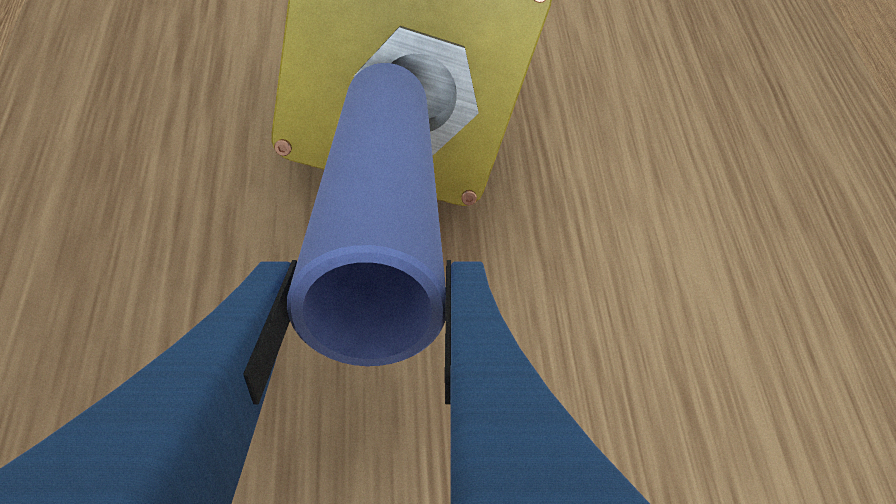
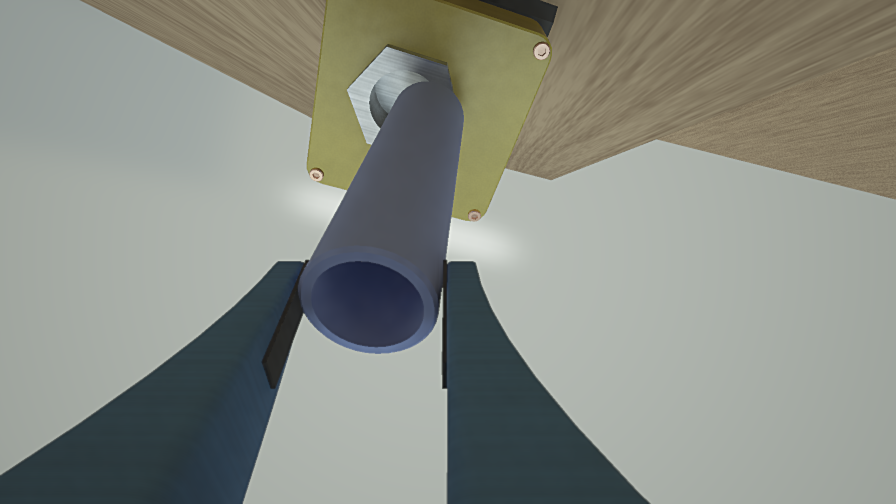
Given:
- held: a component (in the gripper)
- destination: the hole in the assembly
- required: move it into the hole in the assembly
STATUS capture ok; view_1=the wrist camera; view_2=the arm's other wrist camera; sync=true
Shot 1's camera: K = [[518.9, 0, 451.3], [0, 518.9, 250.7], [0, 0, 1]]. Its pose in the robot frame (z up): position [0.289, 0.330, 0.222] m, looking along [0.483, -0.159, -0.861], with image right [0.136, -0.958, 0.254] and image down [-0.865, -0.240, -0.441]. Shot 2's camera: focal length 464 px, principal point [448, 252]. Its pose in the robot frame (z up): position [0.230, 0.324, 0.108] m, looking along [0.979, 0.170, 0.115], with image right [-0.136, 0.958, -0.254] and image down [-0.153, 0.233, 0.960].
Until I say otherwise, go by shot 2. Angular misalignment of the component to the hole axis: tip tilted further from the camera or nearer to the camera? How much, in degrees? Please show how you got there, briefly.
Tip at [428, 118]
50 mm back along its center line: [410, 172]
If it were straight, that would be at [420, 182]
The difference has a component of 7.6 px nearer to the camera
At about 2.81 px/mm, that's 7.6 / 2.81 = 2.7 mm
Its tail end leans asin(2.7 / 50) = 3° that way, so its tip points further from the camera
Final answer: Further, 3°
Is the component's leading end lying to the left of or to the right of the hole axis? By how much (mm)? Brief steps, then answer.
Tip at [428, 118], hole at [404, 106]
Gap along the axis ≈ 12.1 mm
Pushed straight in, it lands at [429, 106]
Its miss has a component of 24.3 px to the right
Scale that way ≈ 2.41 px/mm
Offset = 24.3 / 2.41 = 10.1 mm
Final answer: Right, 10.1 mm
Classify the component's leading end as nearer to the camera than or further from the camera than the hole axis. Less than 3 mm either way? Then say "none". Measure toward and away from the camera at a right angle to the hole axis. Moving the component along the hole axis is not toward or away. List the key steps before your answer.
Shot 2: tip at [428, 118], hole at [404, 106]
Shot 1: tip at [386, 104], hole at [417, 95]
Let g be the gap along the axis, d the offset away from shot 2's camera, and s the offset to the right in shot 2
s ≈ 10.1 mm
In shot 2 it looks 1.9 mm out along the axis: 0.38 g + 0.92 d - 0.06 s = 1.9
In shot 1 it looks 5.1 mm out along the axis: 0.25 g - 0.97 d - 0.01 s = 5.1
Solving: g = 12.1 mm, d = -2.3 mm
Final answer: none
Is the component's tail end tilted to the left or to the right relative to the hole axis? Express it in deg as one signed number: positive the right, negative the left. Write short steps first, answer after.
Tip at [428, 118]
50 mm back along its center line: [410, 172]
If it were straight, that would be at [420, 182]
The difference has a component of 11.5 px to the left
At about 3.23 px/mm, that's 11.5 / 3.23 = 3.6 mm
Its tail end leans asin(3.6 / 50) = 4° that way, so its tip points to the right
Final answer: -4
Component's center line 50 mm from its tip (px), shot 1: [381, 164]
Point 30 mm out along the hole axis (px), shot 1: [413, 118]
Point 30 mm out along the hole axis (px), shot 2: [397, 138]
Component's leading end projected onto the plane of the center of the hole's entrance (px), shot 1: [389, 95]
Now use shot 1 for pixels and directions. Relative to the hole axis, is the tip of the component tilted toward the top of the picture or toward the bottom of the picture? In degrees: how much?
Up, 4°
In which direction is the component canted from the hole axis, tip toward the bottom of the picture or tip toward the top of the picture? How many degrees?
Up, 4°
